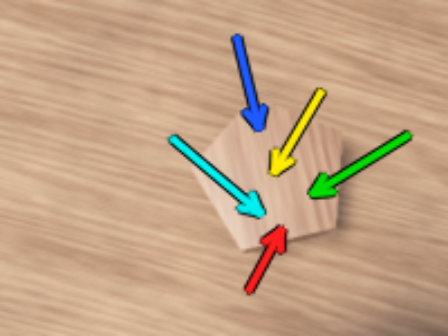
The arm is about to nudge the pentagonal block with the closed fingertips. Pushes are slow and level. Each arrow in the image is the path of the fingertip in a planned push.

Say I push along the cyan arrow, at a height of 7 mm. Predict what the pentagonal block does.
It slides, and turns counterclockwise by about 50° (seen from above).
